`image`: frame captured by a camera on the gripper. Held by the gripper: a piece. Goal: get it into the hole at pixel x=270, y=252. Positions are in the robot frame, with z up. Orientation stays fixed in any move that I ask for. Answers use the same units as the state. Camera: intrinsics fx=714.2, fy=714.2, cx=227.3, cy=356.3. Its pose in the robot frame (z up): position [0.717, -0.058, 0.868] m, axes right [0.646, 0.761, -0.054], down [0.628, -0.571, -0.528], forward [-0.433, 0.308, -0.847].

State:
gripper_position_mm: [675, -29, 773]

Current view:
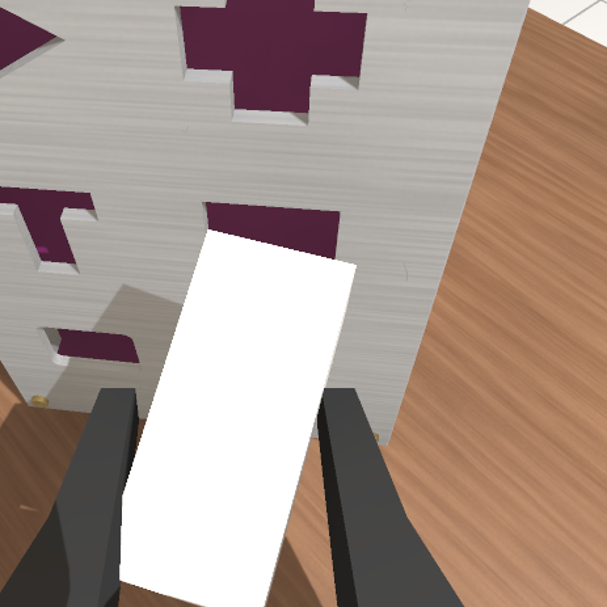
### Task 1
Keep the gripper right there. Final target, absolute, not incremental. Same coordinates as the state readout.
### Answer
[675, -29, 773]
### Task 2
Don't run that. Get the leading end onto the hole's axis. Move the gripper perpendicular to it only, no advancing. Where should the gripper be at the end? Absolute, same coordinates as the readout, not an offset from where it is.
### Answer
[672, -32, 756]
